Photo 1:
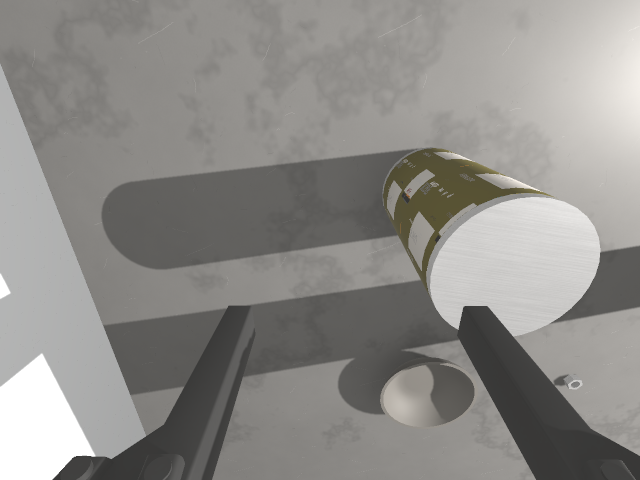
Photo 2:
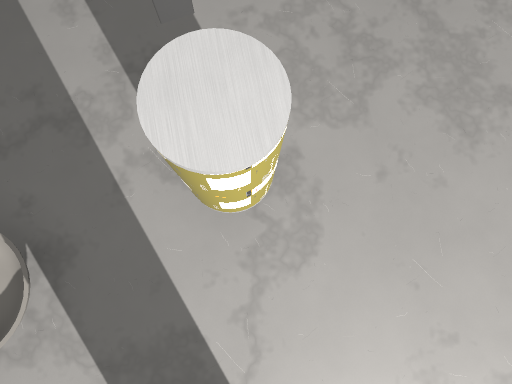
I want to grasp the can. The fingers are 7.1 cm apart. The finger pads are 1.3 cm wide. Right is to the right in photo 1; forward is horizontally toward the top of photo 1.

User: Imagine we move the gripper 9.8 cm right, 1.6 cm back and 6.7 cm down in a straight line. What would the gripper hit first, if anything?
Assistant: The can
